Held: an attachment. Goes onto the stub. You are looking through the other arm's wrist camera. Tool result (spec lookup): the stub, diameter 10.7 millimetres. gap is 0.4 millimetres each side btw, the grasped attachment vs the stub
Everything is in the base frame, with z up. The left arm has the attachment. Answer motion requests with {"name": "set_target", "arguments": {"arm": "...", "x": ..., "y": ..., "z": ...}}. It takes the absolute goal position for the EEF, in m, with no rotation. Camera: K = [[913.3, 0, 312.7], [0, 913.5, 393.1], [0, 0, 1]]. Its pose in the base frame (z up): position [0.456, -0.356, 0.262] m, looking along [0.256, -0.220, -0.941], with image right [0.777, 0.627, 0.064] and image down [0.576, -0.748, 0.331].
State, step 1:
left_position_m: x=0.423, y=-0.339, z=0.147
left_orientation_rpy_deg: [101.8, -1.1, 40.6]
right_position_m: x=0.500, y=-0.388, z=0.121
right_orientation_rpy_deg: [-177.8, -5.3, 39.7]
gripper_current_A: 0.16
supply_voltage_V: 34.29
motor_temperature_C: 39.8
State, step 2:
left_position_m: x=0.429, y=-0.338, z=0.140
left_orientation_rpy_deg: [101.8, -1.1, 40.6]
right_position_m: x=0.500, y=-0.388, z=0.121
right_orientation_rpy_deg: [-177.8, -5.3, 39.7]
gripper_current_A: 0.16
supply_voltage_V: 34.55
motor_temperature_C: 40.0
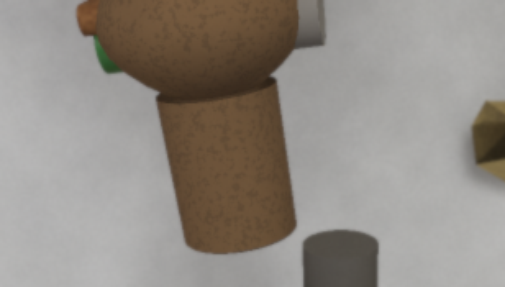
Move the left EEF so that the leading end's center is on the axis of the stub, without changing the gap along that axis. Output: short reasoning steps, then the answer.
Now at x=0.429, y=-0.338, z=0.140
Move by x=0.011, y=0.009, z=0.003
x: 0.429 + 0.011 = 0.440
y: -0.338 + 0.009 = -0.329
z: 0.140 + 0.003 = 0.143
=> {"name": "set_target", "arguments": {"arm": "left", "x": 0.440, "y": -0.329, "z": 0.143}}
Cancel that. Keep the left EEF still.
{"name": "set_target", "arguments": {"arm": "left", "x": 0.429, "y": -0.338, "z": 0.140}}
